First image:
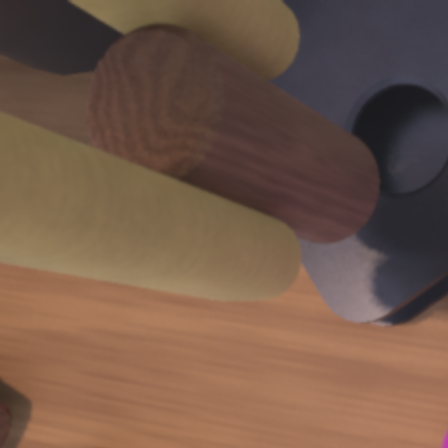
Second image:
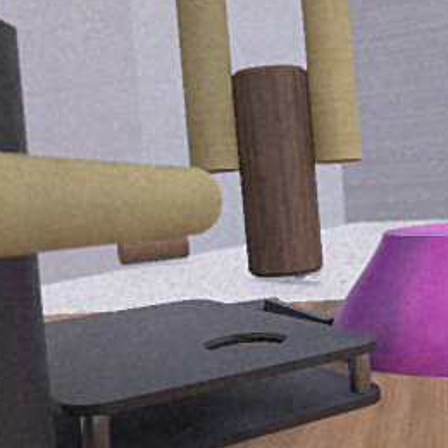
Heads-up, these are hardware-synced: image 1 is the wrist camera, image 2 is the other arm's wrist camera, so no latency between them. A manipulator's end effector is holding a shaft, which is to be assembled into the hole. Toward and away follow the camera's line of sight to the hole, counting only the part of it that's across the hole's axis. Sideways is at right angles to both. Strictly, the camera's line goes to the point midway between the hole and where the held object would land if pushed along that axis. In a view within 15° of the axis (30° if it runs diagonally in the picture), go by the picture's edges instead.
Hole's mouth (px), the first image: (398, 137)
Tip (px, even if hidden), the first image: (329, 188)
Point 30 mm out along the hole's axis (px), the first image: (321, 83)
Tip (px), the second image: (286, 272)
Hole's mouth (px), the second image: (245, 341)
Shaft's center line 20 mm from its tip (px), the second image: (278, 184)
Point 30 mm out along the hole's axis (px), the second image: (235, 214)
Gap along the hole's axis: 16.1 mm
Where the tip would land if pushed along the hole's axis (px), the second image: (291, 342)
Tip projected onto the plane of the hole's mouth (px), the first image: (369, 206)

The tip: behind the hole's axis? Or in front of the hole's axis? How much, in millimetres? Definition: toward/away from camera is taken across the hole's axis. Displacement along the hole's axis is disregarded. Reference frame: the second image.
In front, 6.0 mm

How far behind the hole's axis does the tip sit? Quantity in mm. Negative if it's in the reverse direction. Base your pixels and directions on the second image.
-6.0
